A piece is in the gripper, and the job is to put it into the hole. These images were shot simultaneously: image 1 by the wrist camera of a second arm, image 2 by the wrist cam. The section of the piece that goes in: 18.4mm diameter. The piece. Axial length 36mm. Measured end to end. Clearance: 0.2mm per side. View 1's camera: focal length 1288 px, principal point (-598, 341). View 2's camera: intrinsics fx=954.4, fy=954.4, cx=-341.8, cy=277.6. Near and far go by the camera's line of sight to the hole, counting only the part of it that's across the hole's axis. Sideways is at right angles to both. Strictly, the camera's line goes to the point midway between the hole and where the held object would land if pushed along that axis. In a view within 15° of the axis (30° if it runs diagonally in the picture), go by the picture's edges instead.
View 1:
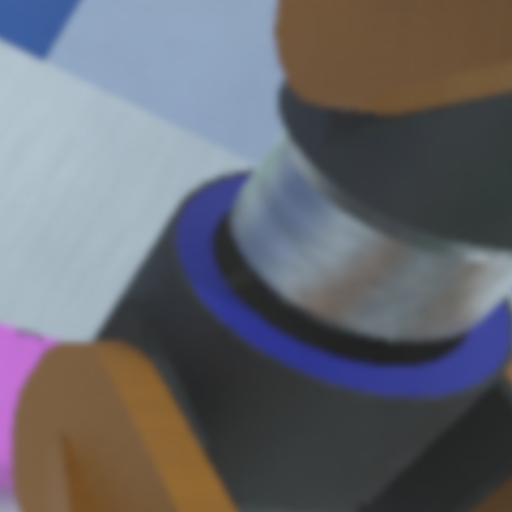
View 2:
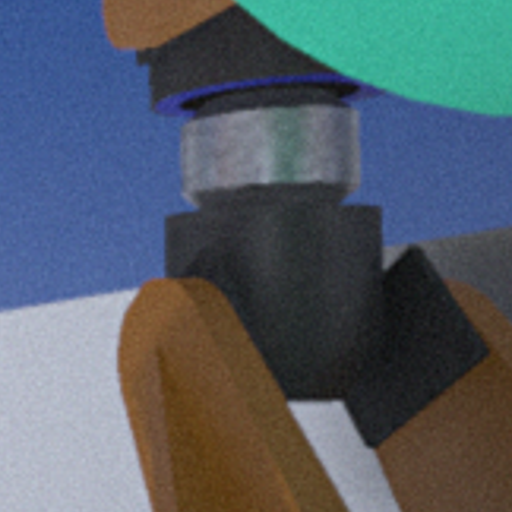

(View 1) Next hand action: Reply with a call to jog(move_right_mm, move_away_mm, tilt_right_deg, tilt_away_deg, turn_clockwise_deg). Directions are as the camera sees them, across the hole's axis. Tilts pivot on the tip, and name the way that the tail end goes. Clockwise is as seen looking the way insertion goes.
jog(0.0, 0.0, 0, 0, 0)
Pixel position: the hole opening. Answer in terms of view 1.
(338, 276)
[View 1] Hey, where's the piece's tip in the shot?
(338, 274)
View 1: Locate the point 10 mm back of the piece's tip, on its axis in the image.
(414, 182)
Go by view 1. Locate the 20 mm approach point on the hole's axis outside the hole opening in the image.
(501, 76)
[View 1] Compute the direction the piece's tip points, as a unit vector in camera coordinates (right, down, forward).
[0.00, 0.64, 0.77]
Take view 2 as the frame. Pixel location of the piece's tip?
(265, 99)
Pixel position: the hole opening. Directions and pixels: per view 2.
(265, 98)
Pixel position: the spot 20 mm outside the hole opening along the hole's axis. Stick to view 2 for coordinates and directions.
(268, 261)
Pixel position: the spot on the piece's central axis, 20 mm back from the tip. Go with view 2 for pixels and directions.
(268, 262)
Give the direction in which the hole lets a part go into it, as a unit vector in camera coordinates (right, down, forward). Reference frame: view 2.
[0.00, -1.00, 0.03]
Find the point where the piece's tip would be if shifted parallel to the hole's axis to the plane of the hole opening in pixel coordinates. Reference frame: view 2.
(265, 98)
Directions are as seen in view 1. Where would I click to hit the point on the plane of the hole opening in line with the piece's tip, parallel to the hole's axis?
(337, 275)
